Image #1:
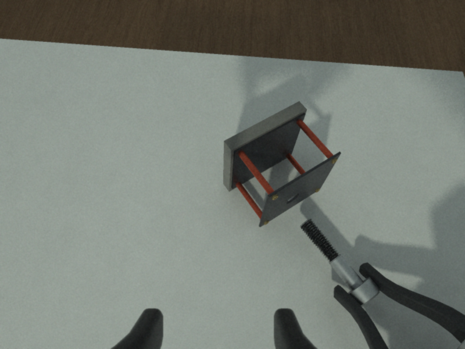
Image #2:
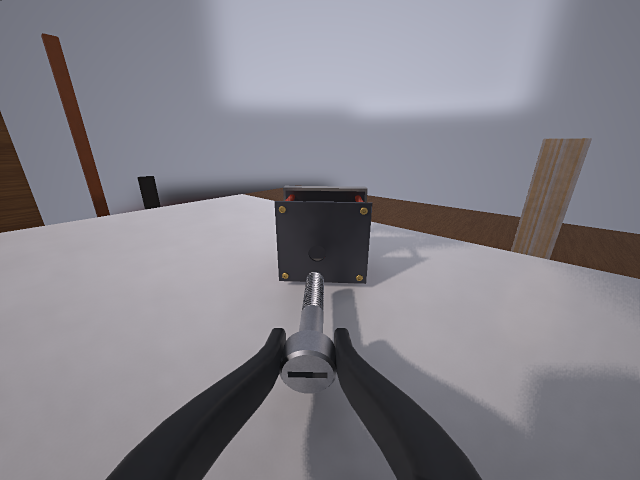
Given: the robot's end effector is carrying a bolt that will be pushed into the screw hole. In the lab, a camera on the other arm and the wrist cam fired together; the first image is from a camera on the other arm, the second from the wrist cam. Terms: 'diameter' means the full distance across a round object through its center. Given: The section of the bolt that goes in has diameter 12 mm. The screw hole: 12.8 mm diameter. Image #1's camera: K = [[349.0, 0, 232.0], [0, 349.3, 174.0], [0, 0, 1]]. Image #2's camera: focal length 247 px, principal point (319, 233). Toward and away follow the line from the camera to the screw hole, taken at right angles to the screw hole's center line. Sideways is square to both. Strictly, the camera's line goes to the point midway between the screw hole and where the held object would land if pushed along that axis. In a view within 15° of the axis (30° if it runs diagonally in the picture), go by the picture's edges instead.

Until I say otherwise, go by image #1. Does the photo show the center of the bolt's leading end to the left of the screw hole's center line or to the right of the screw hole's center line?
Left
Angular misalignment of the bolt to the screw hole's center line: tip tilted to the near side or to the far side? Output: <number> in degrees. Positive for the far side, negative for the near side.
-1
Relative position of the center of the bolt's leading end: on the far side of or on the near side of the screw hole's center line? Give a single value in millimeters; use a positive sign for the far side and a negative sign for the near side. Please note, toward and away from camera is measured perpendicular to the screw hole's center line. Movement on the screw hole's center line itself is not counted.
8.8
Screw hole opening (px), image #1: (292, 198)
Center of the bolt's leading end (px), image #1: (305, 222)
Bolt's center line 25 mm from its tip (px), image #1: (325, 247)
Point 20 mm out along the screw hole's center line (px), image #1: (308, 218)
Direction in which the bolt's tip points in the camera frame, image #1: [-0.57, -0.74, 0.36]
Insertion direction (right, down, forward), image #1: [-0.55, -0.75, 0.38]
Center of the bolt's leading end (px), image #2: (315, 279)
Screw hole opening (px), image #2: (317, 253)
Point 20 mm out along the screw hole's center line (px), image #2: (315, 266)
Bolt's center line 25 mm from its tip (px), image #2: (313, 301)
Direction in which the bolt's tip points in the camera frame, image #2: [0.02, -0.34, 0.94]
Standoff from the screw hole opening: 19.7 mm
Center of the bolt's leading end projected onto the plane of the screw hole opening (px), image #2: (316, 265)
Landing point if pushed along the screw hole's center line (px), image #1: (290, 203)
